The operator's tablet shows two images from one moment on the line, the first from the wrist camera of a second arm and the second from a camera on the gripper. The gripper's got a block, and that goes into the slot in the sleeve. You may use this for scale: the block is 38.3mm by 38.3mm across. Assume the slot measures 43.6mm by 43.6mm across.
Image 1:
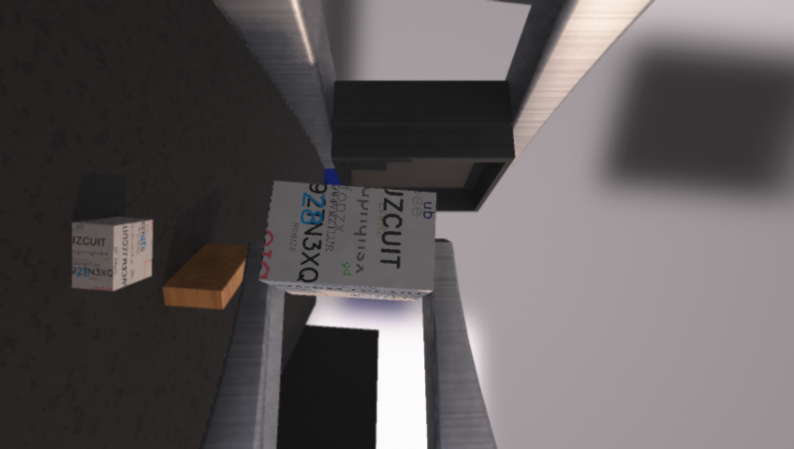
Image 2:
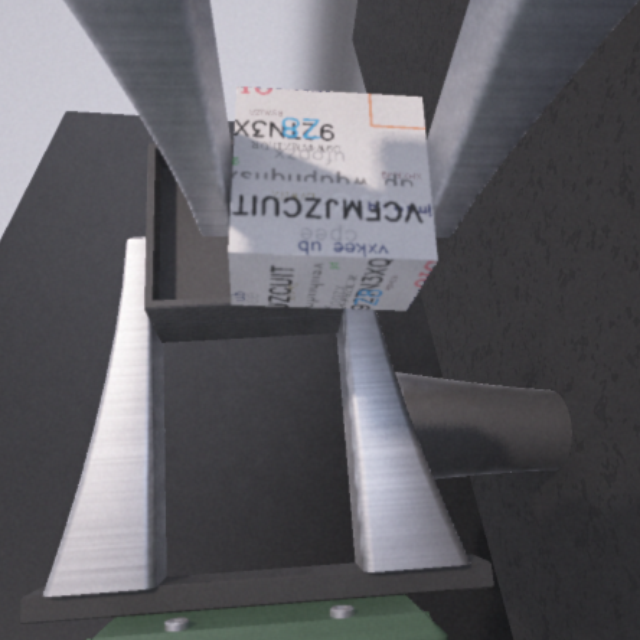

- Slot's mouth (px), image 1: x=418, y=190
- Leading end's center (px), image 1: x=357, y=209
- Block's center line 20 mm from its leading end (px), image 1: x=351, y=280
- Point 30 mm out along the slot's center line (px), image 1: x=419, y=286
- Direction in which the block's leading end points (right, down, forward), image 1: [0.05, -0.97, 0.25]
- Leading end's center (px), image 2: x=319, y=231
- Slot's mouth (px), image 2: x=242, y=216
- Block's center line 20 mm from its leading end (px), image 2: x=330, y=178
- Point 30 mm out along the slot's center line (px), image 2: x=233, y=136
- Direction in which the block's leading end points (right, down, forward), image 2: [-0.08, 0.37, 0.93]
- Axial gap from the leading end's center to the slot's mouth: 10 mm
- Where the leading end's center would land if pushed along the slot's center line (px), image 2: x=316, y=252
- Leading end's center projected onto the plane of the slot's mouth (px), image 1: x=358, y=177
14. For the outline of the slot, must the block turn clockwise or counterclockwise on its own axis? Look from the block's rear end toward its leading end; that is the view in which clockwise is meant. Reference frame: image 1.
Counterclockwise
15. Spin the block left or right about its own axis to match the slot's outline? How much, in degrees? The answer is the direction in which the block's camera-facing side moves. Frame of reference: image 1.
Left, 4 degrees
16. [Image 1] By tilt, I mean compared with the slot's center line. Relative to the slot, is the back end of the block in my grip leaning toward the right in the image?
No
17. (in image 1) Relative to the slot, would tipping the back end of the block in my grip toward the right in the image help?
Yes
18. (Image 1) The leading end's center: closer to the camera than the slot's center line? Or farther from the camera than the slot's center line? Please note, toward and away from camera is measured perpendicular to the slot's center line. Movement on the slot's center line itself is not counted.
Closer
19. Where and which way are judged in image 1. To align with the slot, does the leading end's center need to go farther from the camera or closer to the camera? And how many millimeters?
Farther, 11 mm
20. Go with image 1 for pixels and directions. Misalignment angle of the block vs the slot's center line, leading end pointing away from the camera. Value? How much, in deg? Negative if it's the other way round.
0
